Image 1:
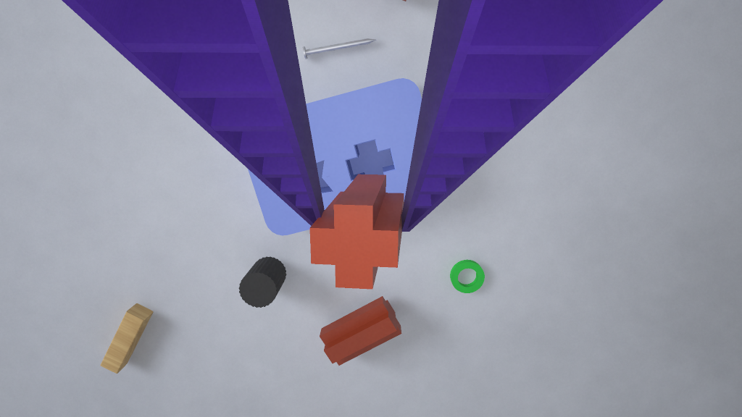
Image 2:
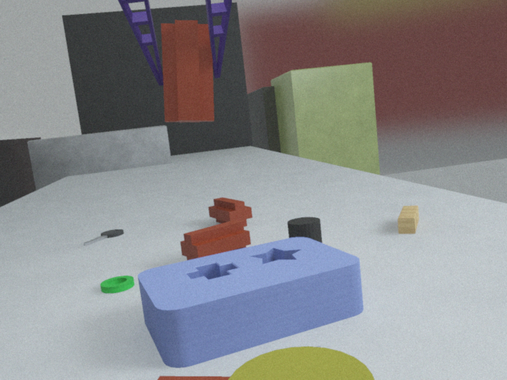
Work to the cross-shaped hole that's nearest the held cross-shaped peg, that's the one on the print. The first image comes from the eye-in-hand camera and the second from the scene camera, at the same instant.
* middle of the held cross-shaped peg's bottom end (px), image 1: [371, 205]
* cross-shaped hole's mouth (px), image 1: [370, 164]
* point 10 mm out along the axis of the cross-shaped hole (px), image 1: [370, 167]
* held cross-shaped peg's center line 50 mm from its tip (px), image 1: [353, 247]
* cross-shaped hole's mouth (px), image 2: [212, 270]
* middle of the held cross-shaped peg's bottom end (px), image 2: [189, 121]
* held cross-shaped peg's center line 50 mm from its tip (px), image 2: [186, 27]
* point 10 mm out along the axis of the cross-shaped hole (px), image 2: [209, 253]
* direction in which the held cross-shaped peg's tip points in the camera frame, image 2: [0.02, 0.99, 0.11]
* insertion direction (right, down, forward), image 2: [0.11, 0.98, 0.15]
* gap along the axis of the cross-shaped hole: 83.3 mm
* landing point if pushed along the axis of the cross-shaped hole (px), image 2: [208, 267]
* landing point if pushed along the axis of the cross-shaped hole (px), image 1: [373, 175]
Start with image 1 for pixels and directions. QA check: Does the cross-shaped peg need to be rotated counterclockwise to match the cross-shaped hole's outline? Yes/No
Yes
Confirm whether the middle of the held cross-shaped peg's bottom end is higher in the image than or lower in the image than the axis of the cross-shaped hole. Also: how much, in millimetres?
lower, 6.6 mm
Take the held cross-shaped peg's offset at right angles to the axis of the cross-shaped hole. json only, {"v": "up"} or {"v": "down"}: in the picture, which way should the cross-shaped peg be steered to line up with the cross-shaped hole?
{"v": "up"}
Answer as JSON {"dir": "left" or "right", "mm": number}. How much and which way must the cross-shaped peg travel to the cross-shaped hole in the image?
{"dir": "left", "mm": 1.6}
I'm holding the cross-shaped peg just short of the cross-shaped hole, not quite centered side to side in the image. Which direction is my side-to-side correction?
Leftward.
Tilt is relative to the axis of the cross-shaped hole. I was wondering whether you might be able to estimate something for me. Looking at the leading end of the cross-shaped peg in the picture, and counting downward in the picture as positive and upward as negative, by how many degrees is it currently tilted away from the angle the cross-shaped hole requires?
-2°
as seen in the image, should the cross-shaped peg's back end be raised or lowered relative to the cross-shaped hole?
it should be raised.
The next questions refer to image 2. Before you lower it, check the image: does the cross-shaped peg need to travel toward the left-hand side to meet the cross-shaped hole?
No
